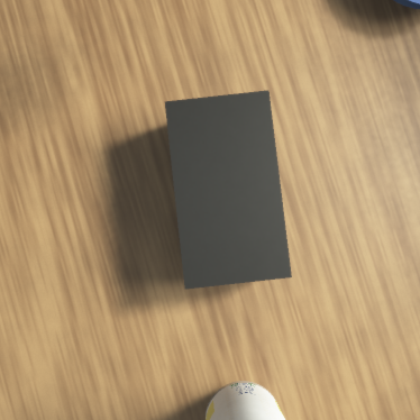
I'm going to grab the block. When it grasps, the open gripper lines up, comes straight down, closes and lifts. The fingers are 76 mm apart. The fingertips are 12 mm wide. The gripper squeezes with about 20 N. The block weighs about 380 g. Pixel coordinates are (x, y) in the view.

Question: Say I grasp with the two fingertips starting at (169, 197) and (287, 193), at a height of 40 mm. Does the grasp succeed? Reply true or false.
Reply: true
